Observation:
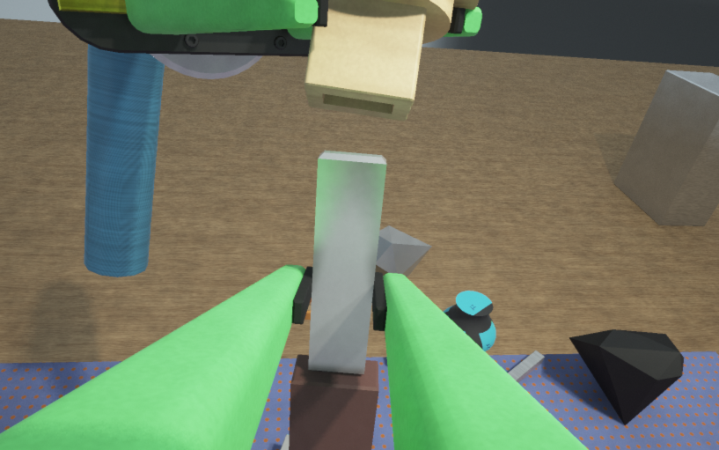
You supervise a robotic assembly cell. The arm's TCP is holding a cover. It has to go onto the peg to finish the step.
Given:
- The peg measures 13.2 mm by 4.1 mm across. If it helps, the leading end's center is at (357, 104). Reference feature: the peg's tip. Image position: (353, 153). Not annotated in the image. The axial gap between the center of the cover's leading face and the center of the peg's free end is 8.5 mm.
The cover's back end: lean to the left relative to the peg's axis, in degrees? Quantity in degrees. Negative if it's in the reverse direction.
-4

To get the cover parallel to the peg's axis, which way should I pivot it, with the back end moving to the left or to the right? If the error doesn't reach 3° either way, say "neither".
Left

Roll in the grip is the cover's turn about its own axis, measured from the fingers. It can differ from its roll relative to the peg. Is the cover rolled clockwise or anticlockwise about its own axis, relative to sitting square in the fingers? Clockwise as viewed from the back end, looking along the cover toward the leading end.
Clockwise

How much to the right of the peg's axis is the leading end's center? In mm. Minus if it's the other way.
0

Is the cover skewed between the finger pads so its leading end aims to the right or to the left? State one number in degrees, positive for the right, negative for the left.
-19

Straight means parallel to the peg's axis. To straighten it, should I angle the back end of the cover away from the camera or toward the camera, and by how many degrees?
Toward the camera, 27 degrees

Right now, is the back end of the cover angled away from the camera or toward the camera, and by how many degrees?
Away from the camera, 27 degrees

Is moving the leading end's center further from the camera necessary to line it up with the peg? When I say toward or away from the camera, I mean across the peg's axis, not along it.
No

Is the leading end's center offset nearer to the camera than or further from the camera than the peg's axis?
Further

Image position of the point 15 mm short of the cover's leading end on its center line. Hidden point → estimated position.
(368, 32)

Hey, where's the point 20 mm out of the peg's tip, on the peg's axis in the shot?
(361, 41)

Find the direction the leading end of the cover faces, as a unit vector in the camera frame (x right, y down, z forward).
[-0.14, 0.99, -0.05]

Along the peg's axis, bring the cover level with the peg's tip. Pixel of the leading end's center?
(354, 146)

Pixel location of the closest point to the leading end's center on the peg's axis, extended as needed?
(356, 108)

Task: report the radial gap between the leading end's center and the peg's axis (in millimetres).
7 mm
